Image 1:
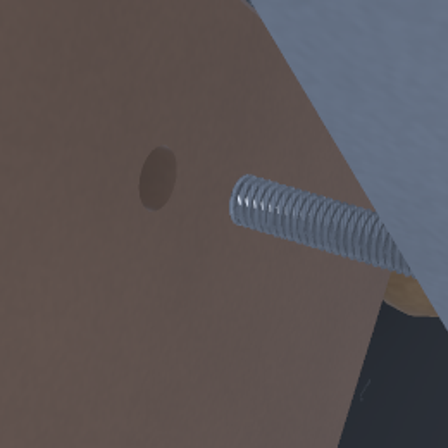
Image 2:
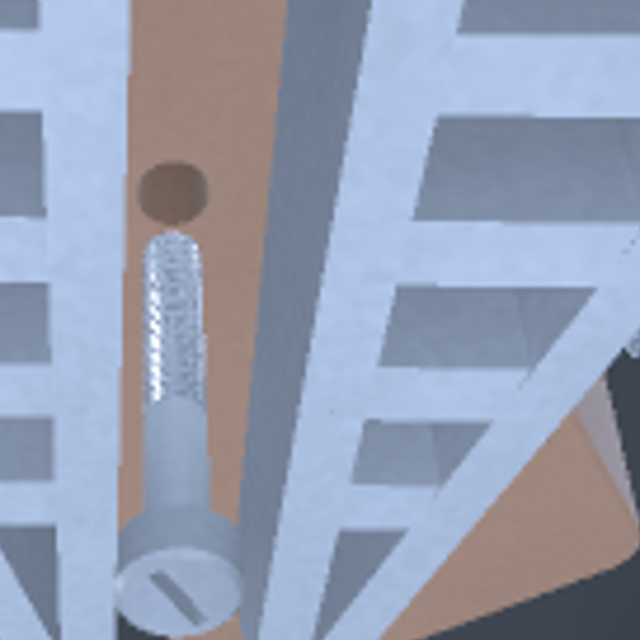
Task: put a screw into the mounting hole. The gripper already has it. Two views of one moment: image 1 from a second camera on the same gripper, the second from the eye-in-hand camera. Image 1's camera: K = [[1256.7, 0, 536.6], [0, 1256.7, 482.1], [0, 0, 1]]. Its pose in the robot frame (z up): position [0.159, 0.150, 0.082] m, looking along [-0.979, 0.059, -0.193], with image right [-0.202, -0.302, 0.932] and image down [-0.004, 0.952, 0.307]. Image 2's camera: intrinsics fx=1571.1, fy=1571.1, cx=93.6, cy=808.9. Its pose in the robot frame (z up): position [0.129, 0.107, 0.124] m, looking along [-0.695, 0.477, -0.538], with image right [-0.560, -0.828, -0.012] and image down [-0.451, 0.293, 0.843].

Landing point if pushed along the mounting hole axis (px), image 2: (170, 184)
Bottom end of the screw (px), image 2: (171, 255)
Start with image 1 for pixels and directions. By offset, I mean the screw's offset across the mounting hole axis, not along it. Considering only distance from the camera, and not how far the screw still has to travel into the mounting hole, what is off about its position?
It is too close to the camera
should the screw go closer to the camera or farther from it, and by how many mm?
farther from the camera, 0.8 mm
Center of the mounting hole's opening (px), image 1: (158, 178)
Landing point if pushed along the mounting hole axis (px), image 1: (154, 173)
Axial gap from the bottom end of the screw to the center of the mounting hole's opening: 7.6 mm
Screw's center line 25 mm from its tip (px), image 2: (177, 535)
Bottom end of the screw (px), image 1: (241, 199)
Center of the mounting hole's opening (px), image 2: (173, 194)
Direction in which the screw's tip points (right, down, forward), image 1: [-0.93, -0.31, 0.19]
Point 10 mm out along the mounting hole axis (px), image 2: (175, 288)
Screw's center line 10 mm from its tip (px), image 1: (361, 234)
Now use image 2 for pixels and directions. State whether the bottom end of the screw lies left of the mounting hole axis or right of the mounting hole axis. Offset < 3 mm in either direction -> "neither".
neither
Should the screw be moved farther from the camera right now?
Yes
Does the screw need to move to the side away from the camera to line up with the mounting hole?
Yes
